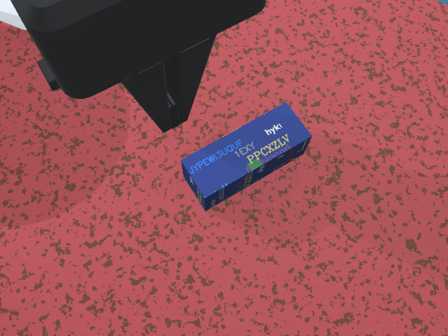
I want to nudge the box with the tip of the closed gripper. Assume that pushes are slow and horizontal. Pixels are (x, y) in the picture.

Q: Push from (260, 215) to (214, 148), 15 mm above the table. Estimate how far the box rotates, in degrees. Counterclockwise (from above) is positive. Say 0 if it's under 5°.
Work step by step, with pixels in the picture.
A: In the picture, it goes mostly up.
The center of mass is at (245, 156).
The push's line passes left of the center of mass.
Pushing up, left of the center of mass, turns it clockwise.
Answer: -45
